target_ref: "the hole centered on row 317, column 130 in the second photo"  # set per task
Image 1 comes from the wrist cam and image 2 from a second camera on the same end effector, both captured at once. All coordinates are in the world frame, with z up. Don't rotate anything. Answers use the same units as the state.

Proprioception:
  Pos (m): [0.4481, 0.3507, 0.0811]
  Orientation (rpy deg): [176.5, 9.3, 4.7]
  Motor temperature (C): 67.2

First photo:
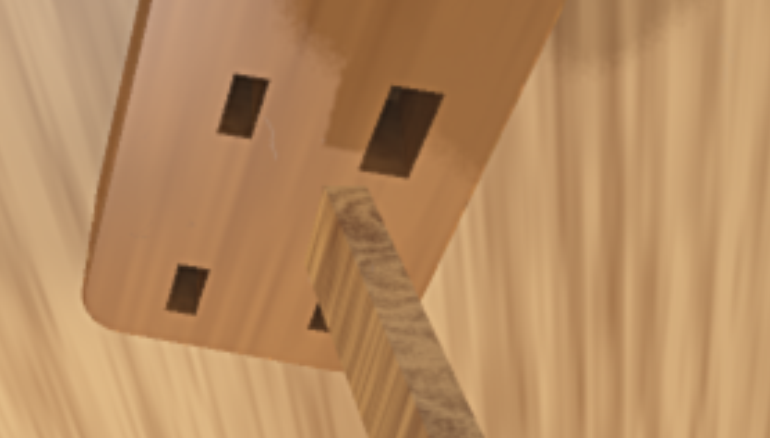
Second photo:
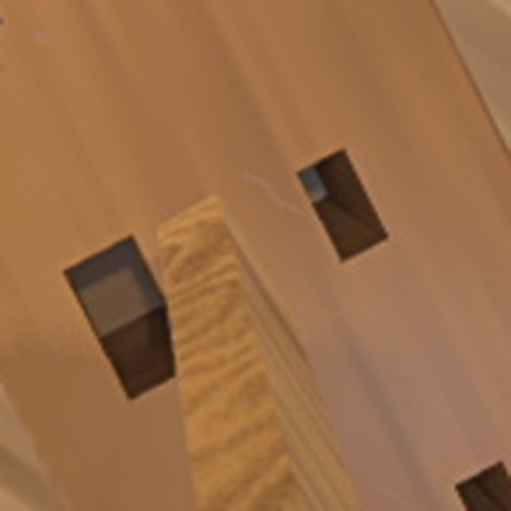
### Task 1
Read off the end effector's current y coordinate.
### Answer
0.3507
